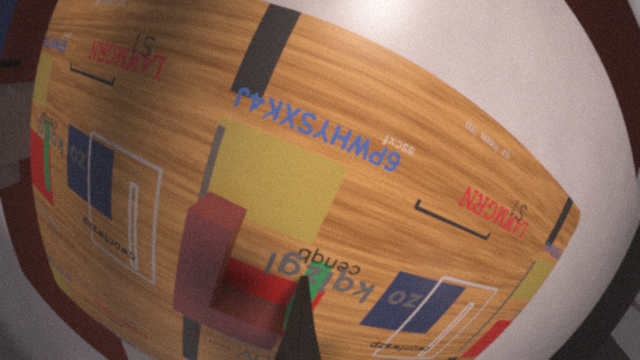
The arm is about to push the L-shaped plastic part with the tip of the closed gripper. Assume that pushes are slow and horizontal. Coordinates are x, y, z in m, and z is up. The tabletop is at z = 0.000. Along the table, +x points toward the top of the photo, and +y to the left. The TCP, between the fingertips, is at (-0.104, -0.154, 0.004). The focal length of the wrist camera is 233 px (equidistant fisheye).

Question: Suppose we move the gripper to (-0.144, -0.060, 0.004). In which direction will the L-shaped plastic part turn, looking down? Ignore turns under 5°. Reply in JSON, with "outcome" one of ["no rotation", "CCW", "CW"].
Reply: {"outcome": "CW"}
